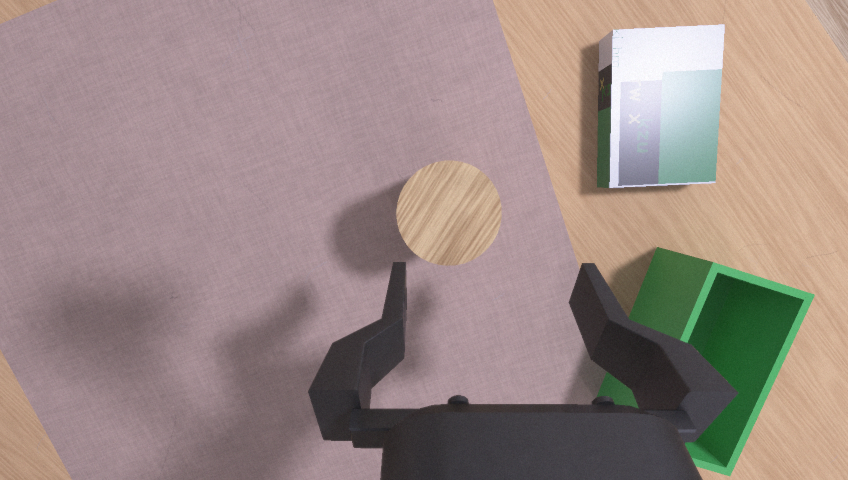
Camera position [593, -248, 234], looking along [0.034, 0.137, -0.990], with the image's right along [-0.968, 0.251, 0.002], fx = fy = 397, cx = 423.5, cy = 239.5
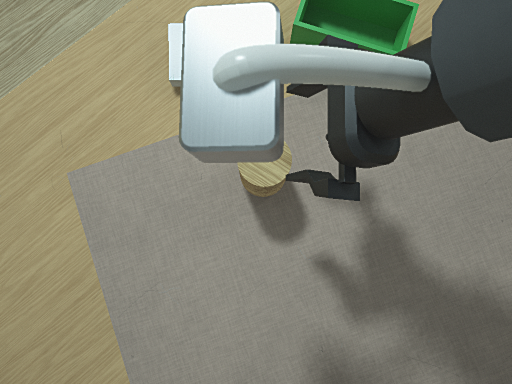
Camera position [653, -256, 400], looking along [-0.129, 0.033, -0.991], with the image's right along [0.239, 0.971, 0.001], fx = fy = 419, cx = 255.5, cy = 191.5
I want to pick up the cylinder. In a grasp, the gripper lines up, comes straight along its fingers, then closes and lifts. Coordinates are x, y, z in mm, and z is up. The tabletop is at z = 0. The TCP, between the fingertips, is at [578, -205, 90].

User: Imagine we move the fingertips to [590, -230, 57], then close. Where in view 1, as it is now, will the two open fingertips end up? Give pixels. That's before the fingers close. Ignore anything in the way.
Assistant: [368, 220] and [509, 221]

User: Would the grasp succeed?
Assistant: Yes
